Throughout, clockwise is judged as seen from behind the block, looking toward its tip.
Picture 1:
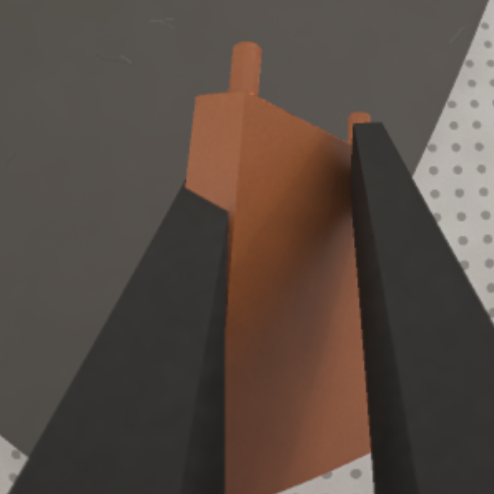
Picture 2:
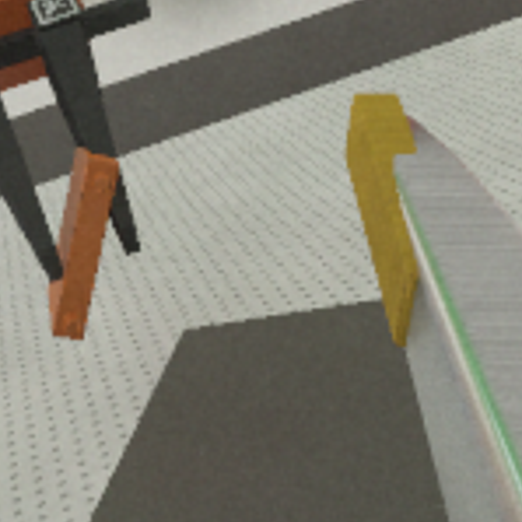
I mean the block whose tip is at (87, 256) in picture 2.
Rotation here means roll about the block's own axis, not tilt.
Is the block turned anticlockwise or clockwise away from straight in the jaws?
anticlockwise
